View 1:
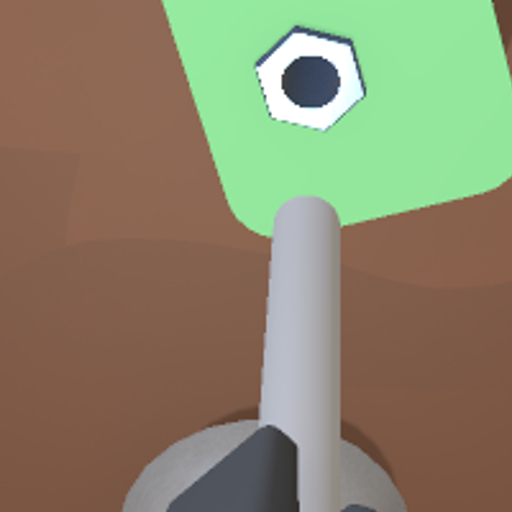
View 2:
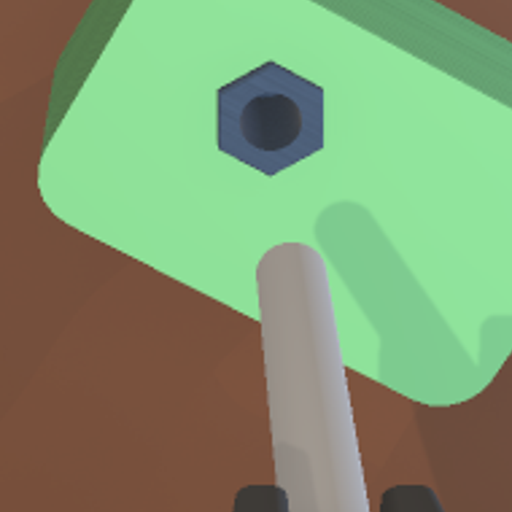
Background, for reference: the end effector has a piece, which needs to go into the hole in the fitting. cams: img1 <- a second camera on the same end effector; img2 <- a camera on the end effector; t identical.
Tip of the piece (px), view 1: [306, 225]
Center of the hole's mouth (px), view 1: [310, 82]
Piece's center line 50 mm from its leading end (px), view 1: [298, 463]
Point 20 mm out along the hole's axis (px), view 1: [308, 138]
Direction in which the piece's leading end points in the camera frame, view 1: [0.00, -0.39, 0.92]
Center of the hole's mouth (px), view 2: [270, 121]
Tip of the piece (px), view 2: [291, 274]
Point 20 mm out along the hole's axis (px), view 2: [279, 181]
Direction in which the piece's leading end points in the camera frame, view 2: [0.00, -0.28, 0.96]
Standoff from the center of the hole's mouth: 0.046 m
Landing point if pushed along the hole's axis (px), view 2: [270, 122]
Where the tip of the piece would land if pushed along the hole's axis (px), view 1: [311, 81]

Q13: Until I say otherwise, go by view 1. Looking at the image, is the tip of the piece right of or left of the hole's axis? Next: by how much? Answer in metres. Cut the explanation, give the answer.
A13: 0.000 m

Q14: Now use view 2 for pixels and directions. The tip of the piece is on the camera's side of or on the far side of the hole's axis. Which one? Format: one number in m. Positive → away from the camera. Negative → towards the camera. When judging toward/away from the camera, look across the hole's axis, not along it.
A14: 0.000
